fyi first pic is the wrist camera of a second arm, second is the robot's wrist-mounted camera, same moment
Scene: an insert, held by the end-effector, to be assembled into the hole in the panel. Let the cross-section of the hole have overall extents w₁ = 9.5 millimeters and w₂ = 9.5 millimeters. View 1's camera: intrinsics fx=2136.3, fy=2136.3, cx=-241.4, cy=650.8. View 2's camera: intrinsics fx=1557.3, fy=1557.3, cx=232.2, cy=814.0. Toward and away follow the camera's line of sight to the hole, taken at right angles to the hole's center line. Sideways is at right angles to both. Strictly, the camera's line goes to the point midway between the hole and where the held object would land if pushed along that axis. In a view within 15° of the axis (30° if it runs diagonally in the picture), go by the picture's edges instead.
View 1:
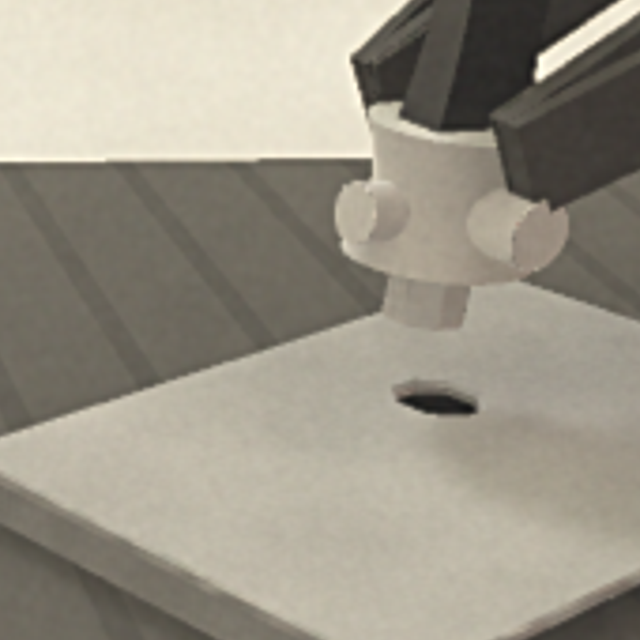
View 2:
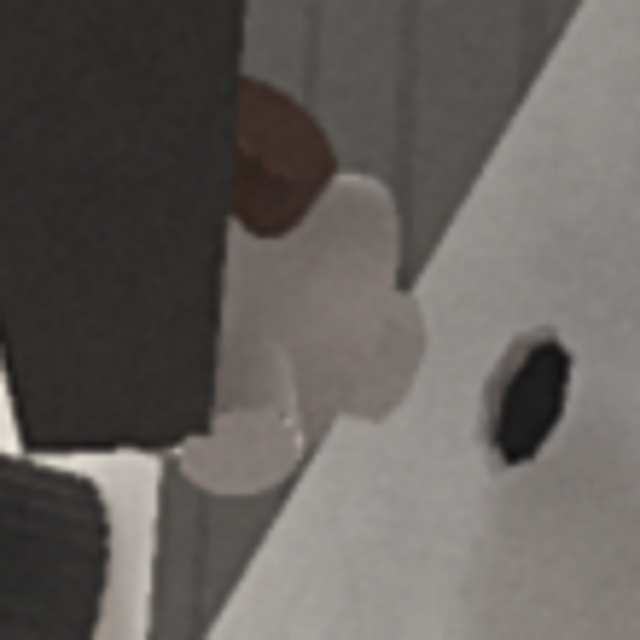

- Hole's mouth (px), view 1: [439, 397]
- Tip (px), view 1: [422, 317]
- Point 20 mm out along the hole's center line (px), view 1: [470, 233]
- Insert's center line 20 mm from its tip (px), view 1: [460, 146]
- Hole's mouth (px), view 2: [521, 399]
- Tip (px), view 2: [388, 363]
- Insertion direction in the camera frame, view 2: [0.87, 0.16, 0.46]
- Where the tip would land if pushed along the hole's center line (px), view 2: [493, 401]
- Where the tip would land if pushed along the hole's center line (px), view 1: [408, 393]
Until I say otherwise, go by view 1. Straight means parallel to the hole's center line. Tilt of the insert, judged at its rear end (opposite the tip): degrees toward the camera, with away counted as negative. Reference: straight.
-3°
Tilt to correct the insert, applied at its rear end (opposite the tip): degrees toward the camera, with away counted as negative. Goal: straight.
3°
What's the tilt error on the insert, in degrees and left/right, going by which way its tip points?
2° left
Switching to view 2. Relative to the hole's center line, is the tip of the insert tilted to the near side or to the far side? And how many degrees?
1° to the far side
